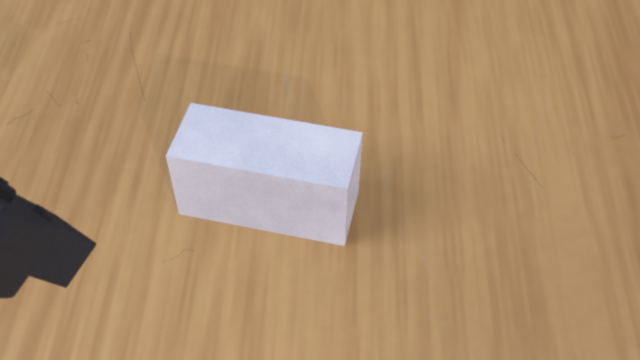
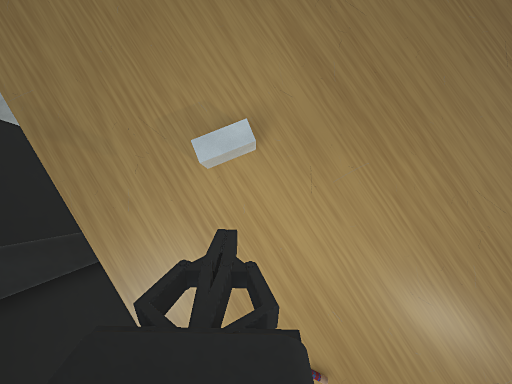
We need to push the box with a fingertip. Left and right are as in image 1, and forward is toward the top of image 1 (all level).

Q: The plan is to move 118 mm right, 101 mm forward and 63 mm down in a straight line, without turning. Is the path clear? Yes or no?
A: Yes
